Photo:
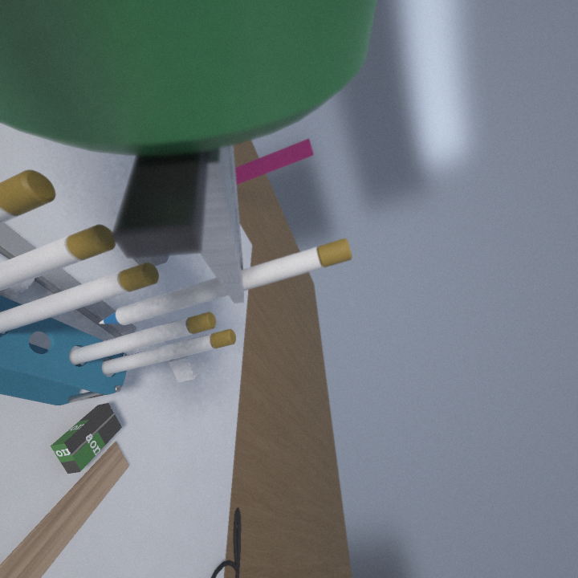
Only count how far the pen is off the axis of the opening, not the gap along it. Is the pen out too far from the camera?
Yes
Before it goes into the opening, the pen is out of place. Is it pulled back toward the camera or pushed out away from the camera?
Pushed out
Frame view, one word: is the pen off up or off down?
up
